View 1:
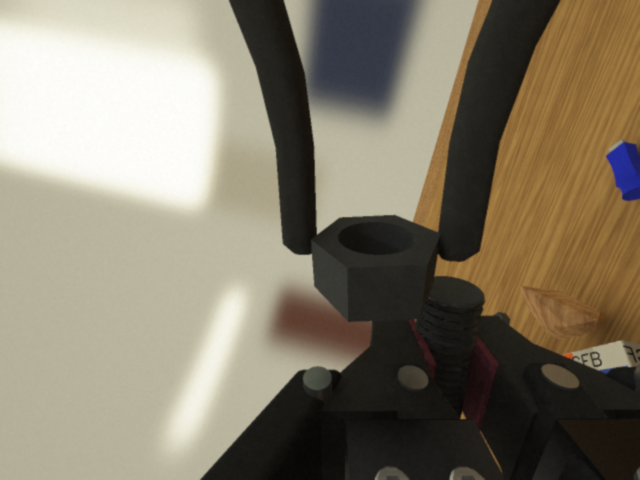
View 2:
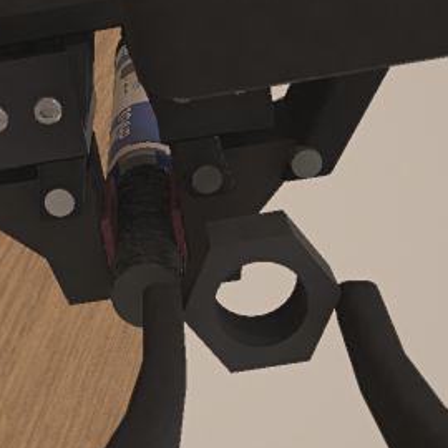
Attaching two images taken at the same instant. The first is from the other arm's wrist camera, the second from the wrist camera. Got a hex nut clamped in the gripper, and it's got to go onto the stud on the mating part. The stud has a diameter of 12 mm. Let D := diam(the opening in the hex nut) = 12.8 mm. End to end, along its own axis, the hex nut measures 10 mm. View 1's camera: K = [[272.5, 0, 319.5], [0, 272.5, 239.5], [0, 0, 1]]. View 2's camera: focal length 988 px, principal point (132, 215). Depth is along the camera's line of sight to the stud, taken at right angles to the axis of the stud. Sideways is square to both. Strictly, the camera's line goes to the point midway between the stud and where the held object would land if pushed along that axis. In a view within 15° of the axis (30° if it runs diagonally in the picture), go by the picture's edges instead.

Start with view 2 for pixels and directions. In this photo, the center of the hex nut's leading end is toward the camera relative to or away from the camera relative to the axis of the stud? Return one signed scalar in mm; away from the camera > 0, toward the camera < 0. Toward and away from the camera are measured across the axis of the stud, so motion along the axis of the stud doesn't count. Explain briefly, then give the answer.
View 2: leading end at (252, 276), stud at (149, 297)
View 1: leading end at (373, 285), stud at (451, 288)
Let g be the gap along the axis, d the offset away from view 2's camera, and s the offset to the right in view 2
s ≈ 15.6 mm
In view 2 it looks -3.0 mm out along the axis: 0.52 g + 0.85 d - 0.09 s = -3.0
In view 1 it looks -2.3 mm out along the axis: 0.89 g + 0.42 d - 0.18 s = -2.3
Solving: g = 2.0 mm, d = -3.1 mm
Answer: -3.1
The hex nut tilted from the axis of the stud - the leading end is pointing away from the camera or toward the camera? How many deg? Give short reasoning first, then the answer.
If it were straight, the hex nut would be seen about 31° from end-on
It's seen about 24° from end-on
Its rear end leans 31 - 24 = 7° toward the camera, so its leading end points away from the camera
Answer: Away, 7 degrees
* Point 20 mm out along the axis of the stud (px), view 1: (467, 186)
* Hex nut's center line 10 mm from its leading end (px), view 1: (375, 237)
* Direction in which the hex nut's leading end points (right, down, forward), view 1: [0.06, 0.90, 0.44]
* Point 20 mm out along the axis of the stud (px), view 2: (149, 376)
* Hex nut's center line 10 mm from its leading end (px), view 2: (261, 304)
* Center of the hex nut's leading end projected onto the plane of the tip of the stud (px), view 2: (251, 268)
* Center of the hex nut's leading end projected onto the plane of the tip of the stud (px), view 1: (372, 296)
